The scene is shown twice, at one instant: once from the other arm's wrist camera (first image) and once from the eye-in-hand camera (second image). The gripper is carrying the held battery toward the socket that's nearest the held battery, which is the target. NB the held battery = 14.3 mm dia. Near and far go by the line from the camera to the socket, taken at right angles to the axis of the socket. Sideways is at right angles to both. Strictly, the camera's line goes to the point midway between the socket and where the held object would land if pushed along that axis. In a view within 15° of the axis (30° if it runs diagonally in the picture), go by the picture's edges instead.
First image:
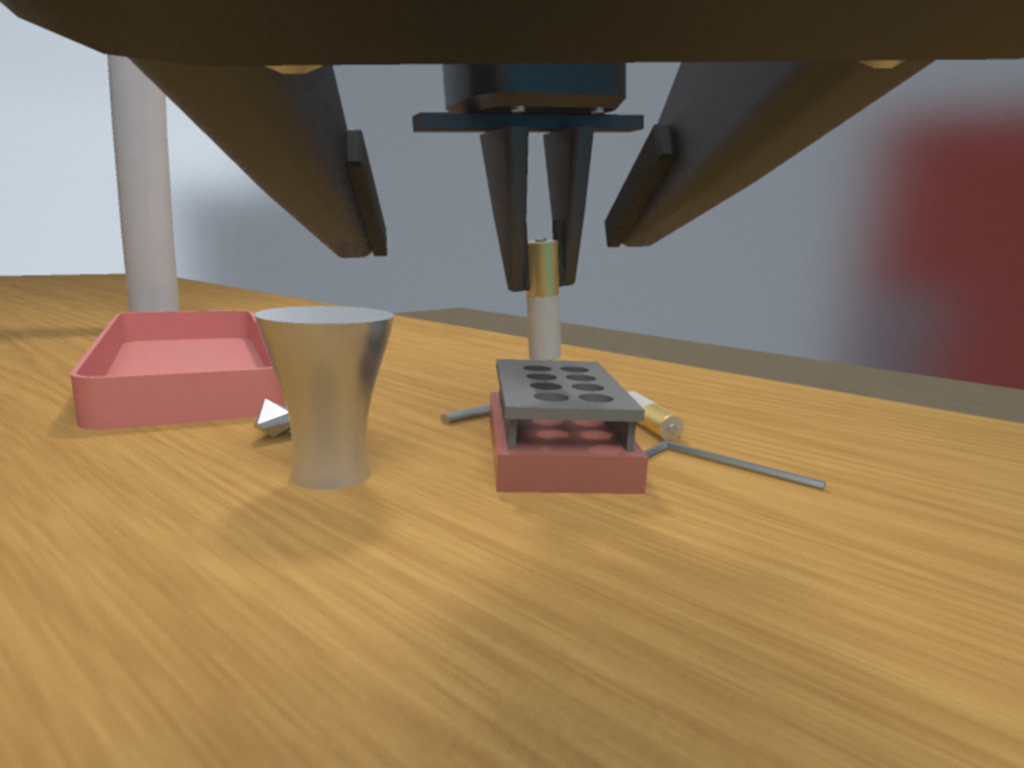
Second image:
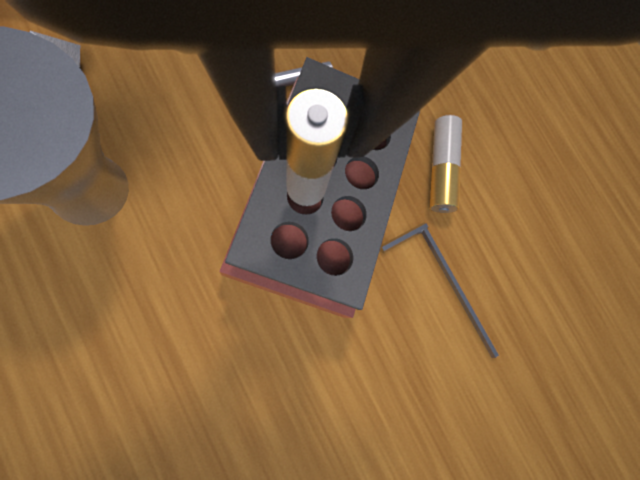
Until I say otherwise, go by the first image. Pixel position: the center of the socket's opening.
(546, 386)
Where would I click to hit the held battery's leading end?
(545, 357)
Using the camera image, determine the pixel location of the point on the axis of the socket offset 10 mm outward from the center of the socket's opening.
(547, 364)
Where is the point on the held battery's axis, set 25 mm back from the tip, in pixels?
(542, 300)
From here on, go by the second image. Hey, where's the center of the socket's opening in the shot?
(305, 196)
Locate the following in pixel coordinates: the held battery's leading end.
(306, 187)
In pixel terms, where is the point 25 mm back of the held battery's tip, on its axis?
(310, 159)
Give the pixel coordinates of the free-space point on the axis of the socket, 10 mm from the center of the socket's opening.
(309, 188)
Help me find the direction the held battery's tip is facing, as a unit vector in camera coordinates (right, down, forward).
[-0.09, 0.19, 0.98]
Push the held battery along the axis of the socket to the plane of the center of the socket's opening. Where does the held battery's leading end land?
(301, 198)
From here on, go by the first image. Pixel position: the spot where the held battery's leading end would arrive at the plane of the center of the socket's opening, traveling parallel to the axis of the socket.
(543, 386)
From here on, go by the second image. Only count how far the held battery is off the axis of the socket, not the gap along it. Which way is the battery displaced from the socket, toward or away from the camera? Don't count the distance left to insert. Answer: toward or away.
toward
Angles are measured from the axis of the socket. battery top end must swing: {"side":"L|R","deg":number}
{"side":"R","deg":5}
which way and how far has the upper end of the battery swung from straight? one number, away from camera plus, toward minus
-3°
